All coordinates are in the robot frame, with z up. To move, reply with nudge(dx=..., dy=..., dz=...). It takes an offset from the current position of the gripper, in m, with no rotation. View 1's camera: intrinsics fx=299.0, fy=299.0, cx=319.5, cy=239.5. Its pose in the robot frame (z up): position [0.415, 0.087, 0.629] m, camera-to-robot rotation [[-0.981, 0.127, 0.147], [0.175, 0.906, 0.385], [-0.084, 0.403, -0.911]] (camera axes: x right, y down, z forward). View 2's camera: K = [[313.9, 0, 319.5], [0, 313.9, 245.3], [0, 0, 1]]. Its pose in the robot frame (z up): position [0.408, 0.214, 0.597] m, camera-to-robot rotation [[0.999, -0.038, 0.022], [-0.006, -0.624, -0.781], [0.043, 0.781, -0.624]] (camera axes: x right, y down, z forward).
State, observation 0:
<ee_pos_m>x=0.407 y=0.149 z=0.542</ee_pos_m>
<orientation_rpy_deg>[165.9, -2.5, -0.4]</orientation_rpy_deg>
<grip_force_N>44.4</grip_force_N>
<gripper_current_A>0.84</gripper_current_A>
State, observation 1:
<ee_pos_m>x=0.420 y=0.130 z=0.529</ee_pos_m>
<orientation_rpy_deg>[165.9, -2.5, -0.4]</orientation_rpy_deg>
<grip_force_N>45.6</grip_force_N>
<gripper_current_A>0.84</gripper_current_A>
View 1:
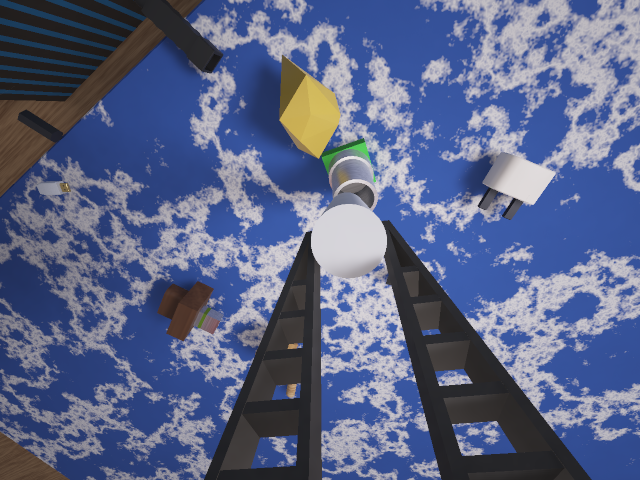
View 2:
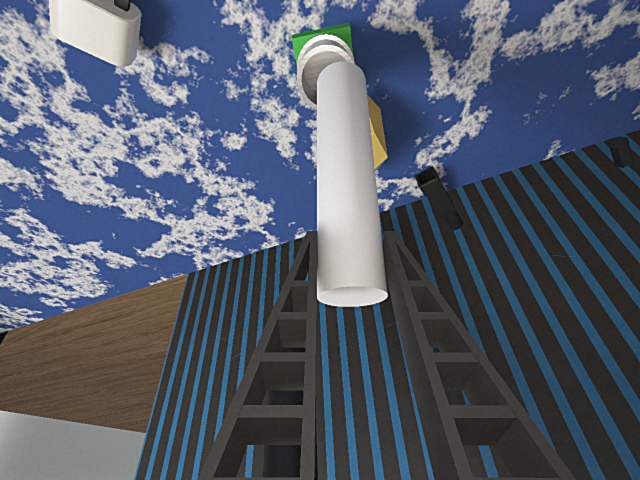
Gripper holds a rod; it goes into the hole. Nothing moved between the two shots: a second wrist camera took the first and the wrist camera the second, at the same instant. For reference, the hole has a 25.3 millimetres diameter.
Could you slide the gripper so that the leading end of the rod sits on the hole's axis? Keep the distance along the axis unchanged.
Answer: nudge(dx=-0.007, dy=0.000, dz=0.000)
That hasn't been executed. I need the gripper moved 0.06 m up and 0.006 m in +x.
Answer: nudge(dx=0.006, dy=0.000, dz=0.060)
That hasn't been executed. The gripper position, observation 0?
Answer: x=0.407 y=0.149 z=0.542
